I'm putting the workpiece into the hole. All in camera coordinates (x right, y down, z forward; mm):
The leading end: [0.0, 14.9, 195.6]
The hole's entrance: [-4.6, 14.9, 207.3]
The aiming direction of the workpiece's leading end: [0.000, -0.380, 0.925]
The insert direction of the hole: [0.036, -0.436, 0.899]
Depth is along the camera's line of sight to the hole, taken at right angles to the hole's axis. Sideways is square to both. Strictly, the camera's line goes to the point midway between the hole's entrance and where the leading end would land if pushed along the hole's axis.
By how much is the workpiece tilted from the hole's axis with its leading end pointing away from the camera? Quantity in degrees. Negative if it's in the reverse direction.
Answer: 4
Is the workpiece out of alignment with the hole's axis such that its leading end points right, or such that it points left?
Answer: Left
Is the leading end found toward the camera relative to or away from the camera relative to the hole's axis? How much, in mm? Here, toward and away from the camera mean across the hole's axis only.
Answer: Toward, 5.6 mm
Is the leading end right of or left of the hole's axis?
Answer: Right
